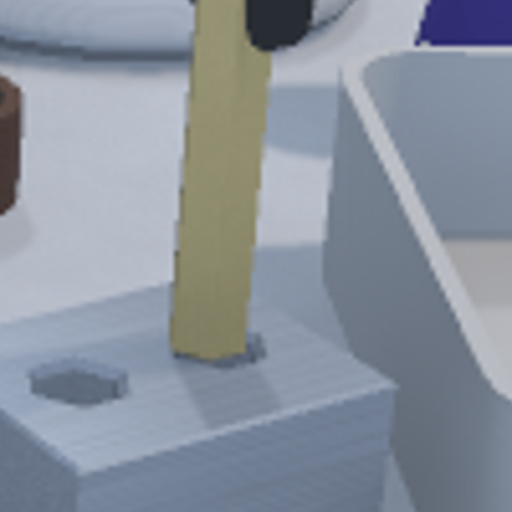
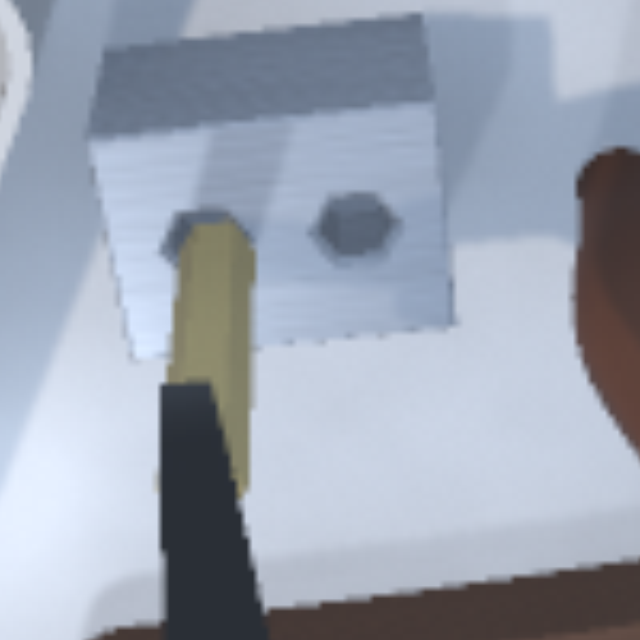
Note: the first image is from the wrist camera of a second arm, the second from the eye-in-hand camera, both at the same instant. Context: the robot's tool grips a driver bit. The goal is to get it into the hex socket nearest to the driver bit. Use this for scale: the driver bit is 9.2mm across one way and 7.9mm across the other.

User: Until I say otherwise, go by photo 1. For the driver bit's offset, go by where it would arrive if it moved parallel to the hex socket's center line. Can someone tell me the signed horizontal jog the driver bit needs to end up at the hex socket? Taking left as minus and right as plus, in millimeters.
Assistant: +1.2 mm

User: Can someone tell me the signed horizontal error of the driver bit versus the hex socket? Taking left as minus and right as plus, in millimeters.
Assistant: -1.2 mm

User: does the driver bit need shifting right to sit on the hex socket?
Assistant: yes
